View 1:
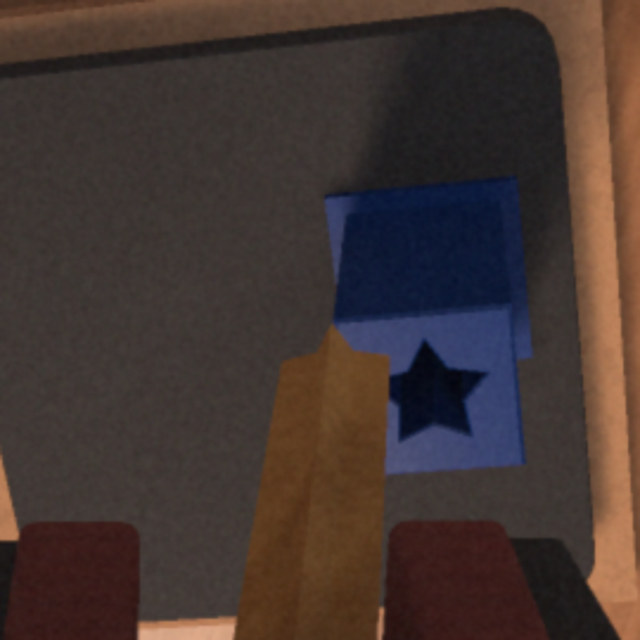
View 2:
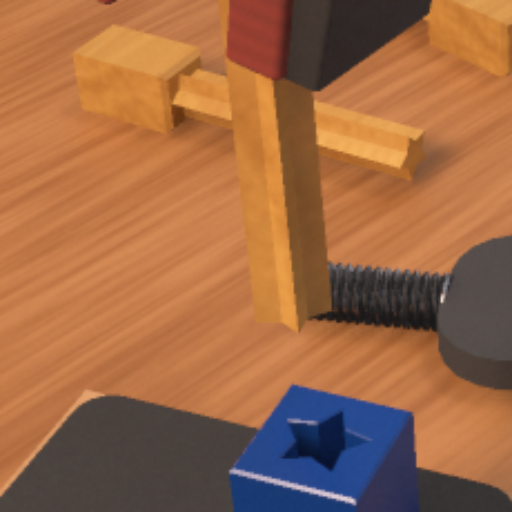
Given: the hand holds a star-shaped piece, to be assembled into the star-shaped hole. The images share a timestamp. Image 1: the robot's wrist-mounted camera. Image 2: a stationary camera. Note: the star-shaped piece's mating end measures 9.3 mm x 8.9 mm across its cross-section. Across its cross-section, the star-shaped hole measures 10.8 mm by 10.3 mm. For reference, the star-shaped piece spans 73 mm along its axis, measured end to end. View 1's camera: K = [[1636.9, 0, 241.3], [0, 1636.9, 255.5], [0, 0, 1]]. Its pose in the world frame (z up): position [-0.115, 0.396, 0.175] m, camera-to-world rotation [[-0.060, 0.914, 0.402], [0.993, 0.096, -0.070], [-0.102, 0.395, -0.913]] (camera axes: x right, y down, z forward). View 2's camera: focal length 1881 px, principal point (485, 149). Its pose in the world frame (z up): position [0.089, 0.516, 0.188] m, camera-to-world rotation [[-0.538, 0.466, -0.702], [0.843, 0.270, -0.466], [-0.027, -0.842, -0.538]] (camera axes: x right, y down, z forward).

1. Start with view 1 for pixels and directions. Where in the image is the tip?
(337, 374)
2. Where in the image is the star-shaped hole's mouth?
(430, 394)
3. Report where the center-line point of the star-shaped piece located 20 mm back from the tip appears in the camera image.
(324, 497)
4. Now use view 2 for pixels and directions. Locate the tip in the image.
(292, 309)
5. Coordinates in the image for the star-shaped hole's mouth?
(322, 439)
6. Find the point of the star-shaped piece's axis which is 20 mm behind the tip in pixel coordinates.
(278, 171)
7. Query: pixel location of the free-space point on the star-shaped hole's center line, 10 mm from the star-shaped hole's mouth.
(316, 374)
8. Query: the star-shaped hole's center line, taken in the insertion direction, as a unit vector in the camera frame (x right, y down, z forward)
[0.03, 0.84, 0.54]
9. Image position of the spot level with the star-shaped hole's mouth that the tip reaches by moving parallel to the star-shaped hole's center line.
(299, 382)
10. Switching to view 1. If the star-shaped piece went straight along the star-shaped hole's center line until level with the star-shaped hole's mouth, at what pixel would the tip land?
(343, 317)
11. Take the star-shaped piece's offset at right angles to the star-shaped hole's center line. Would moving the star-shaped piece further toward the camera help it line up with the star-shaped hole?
No
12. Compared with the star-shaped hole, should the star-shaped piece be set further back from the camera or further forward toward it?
Further back
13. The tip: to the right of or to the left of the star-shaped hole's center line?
left
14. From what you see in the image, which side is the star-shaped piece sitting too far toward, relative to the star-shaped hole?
The left
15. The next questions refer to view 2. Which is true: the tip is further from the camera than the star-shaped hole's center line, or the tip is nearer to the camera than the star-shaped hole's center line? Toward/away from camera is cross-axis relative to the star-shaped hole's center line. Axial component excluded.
further
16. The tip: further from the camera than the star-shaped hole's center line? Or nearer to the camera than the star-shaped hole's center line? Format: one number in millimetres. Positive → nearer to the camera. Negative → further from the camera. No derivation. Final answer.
-11
